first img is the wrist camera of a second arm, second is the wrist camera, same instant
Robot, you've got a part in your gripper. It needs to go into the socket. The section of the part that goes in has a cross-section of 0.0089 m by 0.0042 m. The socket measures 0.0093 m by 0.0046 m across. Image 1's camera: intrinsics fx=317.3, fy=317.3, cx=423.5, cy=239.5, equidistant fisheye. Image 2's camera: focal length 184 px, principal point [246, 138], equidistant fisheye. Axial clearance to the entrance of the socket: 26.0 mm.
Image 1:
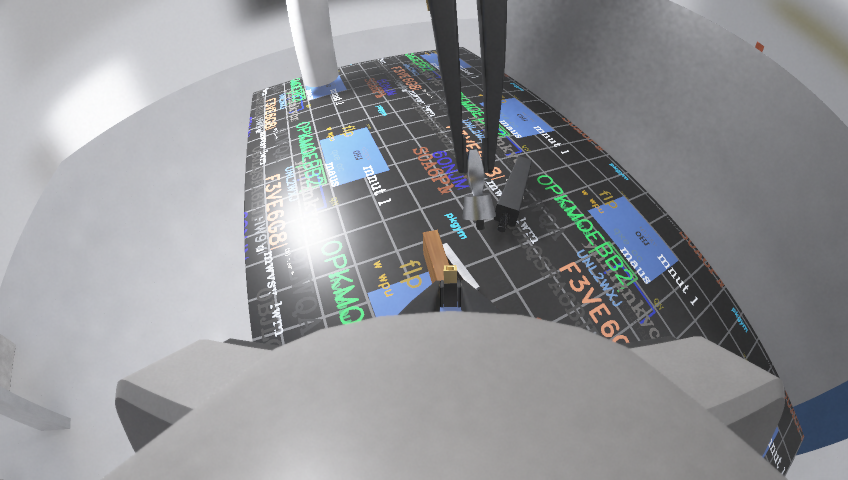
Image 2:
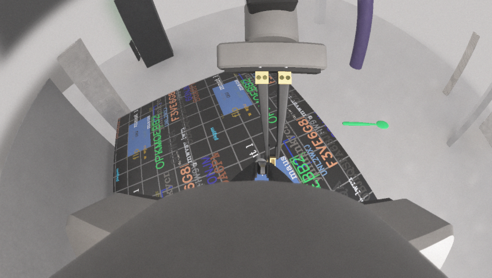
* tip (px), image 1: [480, 228]
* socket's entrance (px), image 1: [450, 267]
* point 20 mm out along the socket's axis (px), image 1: [449, 236]
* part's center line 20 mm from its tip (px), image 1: [477, 194]
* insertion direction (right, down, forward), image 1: [0.03, 0.98, 0.18]
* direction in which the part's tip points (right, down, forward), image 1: [0.12, 0.96, 0.24]
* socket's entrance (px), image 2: [272, 162]
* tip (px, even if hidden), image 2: [259, 161]
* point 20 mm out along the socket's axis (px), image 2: [273, 166]
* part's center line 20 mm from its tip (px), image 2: [261, 165]
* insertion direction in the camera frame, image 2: [0.09, -0.15, 0.99]
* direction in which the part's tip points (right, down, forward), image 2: [0.00, -0.08, 1.00]
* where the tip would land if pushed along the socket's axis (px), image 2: [260, 156]
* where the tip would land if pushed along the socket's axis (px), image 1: [480, 271]
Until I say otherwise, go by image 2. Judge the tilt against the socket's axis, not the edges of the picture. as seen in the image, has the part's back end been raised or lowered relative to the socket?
it's been raised.
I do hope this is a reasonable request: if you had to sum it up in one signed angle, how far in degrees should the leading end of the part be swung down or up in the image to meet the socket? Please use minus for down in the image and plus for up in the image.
+4°
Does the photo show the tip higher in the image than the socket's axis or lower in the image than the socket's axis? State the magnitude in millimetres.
8 mm higher
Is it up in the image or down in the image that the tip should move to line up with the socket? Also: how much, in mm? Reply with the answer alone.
8 mm down
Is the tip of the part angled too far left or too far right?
Too far left
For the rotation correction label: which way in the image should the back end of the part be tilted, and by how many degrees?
Left, 5°
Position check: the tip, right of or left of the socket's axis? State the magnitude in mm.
18 mm left
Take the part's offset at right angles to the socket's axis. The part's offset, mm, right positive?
-18 mm
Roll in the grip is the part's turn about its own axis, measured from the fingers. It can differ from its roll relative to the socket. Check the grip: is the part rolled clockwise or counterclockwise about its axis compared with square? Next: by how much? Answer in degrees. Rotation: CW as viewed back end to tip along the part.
Can't tell exactly from this view: somewhere between 19° clockwise and 20° counterclockwise. I'd look again from closer, or from another side.
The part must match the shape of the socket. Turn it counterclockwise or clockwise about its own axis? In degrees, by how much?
Can't tell exactly from this view: probably between 20° clockwise and 18° counterclockwise. A closer look or another angle would help.
